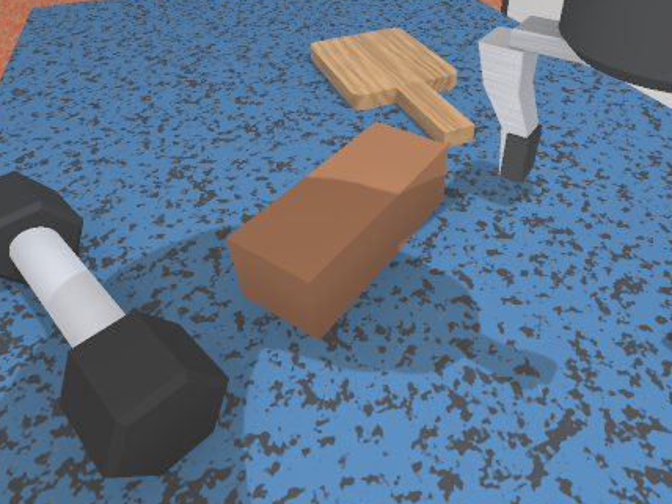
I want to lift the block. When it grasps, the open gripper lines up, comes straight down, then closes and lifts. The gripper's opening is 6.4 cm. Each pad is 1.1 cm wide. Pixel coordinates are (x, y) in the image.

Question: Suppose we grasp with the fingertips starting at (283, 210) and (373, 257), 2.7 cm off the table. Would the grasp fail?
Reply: No
